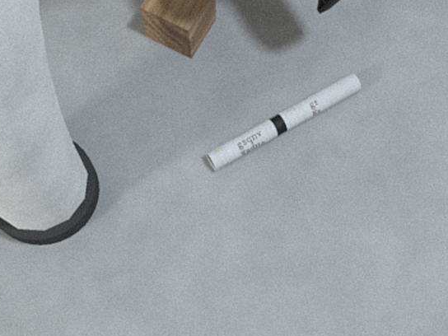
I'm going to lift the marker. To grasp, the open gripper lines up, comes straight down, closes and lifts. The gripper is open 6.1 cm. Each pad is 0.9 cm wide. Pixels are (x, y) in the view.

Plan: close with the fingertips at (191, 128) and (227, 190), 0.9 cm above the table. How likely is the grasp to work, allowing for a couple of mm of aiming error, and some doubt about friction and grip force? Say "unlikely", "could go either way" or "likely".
could go either way
